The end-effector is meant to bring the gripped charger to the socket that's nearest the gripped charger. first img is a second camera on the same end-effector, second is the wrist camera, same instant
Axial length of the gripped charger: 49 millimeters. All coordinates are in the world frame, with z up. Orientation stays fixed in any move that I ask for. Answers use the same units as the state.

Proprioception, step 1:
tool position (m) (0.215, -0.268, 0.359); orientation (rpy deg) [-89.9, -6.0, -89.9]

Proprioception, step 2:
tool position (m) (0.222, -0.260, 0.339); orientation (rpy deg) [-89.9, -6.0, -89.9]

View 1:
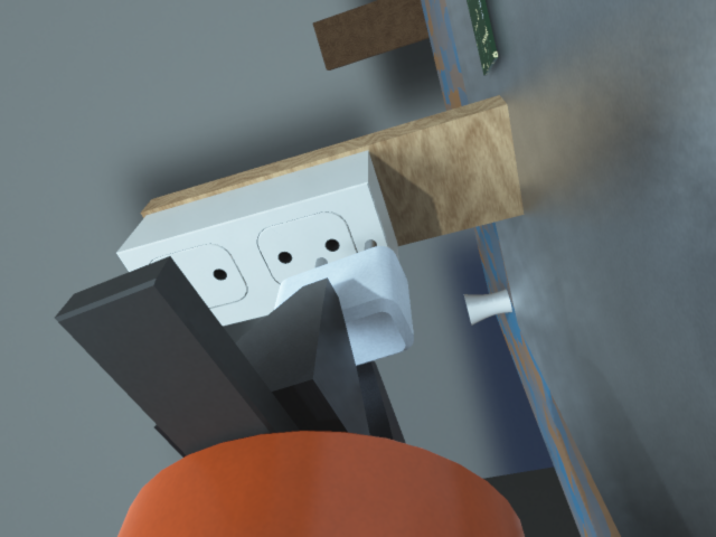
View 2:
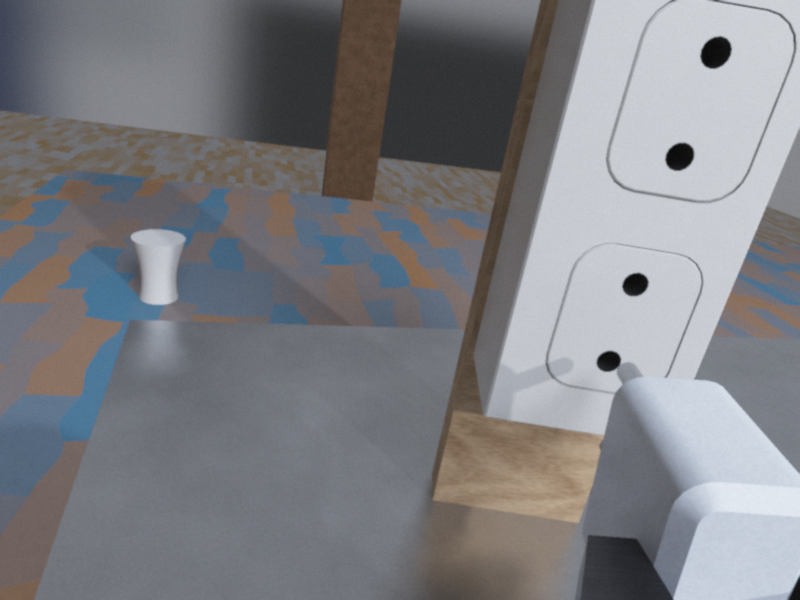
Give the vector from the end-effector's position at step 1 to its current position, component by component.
(0.007, 0.008, -0.020)
